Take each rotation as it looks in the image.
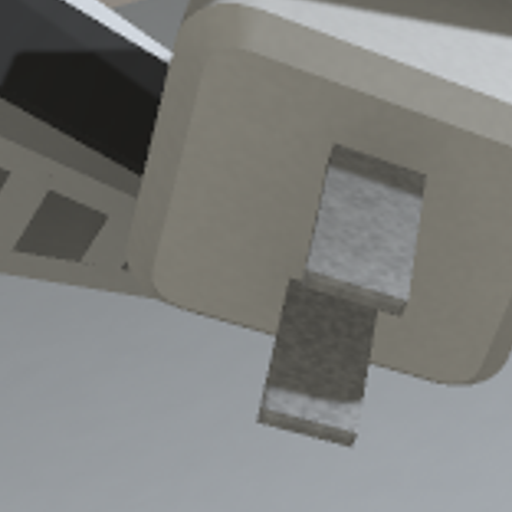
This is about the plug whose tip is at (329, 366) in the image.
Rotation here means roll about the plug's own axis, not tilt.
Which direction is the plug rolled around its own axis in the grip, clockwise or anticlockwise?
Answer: Anticlockwise
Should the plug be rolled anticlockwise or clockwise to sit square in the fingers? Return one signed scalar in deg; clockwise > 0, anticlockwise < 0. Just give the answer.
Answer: 14
